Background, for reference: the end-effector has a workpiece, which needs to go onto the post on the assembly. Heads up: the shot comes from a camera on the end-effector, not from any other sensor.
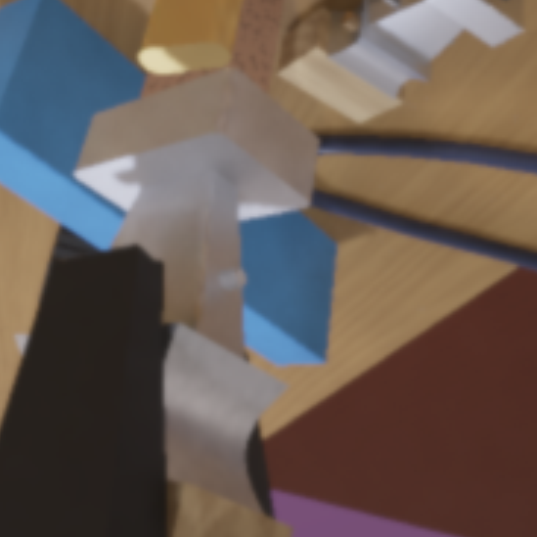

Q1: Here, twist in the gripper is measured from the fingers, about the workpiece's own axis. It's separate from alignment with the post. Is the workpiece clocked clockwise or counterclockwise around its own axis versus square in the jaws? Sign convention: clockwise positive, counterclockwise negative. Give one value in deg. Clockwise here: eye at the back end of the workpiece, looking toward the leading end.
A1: -19
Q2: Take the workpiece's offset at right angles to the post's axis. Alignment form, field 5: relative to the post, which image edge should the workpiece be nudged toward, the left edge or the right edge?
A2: Left edge
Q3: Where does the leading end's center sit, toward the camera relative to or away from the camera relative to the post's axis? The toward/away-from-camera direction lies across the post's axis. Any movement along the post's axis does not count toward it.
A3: Toward
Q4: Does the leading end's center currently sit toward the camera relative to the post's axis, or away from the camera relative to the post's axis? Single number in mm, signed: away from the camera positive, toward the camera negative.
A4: -1.5
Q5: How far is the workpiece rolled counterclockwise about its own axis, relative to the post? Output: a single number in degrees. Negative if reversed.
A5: 19
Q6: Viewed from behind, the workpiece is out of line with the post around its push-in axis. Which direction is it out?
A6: Counterclockwise
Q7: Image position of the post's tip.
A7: (184, 58)
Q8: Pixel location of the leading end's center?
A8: (202, 127)
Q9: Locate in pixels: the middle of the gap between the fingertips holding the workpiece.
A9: (160, 305)
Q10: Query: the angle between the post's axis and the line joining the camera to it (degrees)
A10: 53
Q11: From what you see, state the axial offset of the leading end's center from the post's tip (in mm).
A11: 10.8
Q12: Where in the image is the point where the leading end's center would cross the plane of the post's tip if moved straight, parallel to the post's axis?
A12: (217, 58)
